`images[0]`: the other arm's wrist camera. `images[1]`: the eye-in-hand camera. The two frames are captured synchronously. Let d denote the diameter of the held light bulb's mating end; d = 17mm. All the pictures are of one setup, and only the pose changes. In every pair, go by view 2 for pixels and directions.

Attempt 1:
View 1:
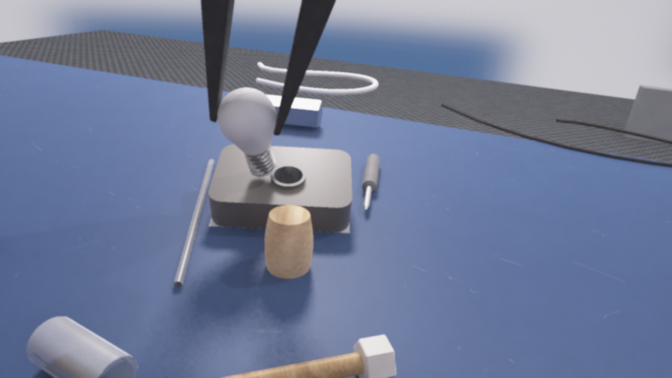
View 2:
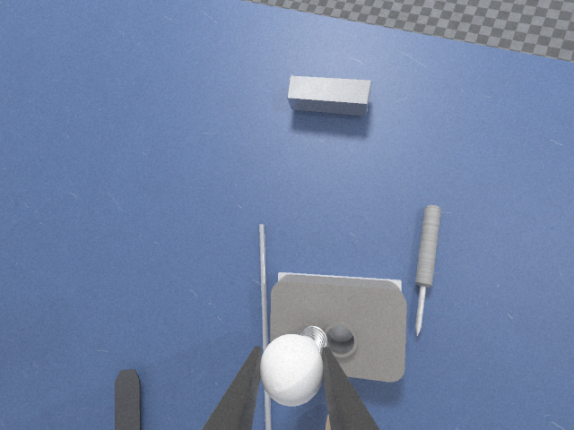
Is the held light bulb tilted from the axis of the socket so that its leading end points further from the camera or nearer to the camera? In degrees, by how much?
2° nearer
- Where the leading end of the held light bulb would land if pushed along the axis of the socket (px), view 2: (315, 336)
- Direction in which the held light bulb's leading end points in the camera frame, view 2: [0.41, -0.04, 0.91]

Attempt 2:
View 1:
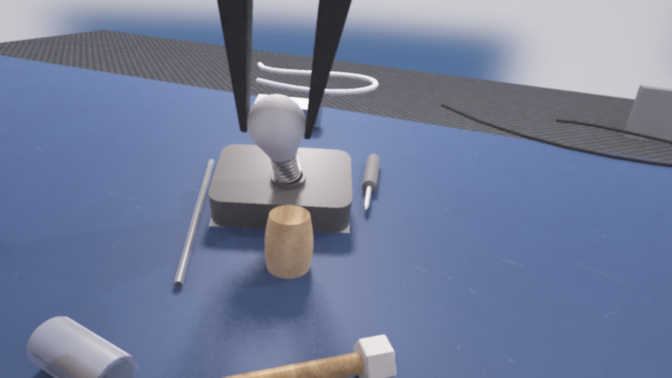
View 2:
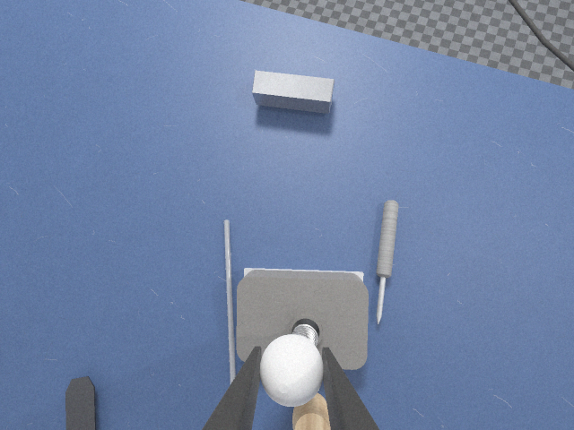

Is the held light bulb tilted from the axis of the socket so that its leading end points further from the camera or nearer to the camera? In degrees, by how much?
1° nearer

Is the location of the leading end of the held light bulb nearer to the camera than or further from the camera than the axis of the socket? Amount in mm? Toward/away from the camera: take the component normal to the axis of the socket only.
2 mm further
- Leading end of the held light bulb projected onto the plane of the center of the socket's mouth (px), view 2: (305, 335)
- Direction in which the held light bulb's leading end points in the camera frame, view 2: [0.25, -0.05, 0.97]

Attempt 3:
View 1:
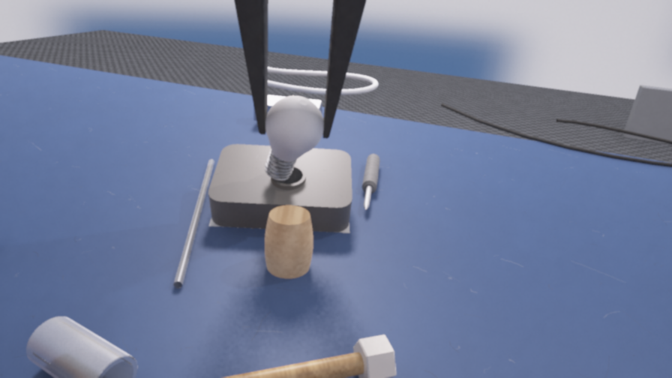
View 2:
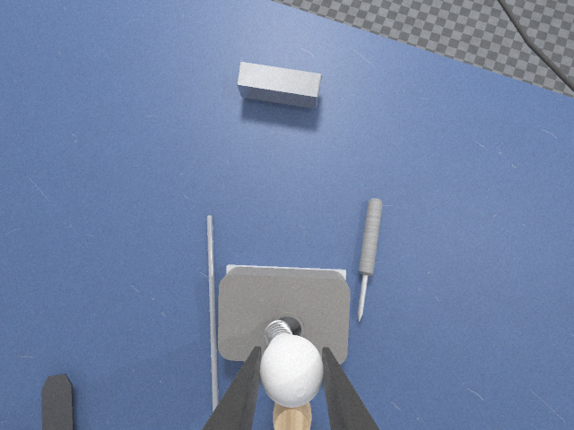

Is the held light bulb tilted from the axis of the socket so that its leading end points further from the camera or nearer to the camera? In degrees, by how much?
2° nearer

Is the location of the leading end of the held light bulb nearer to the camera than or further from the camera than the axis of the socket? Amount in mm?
1 mm further
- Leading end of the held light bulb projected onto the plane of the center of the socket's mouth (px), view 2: (277, 329)
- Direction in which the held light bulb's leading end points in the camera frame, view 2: [-0.24, -0.15, 0.96]
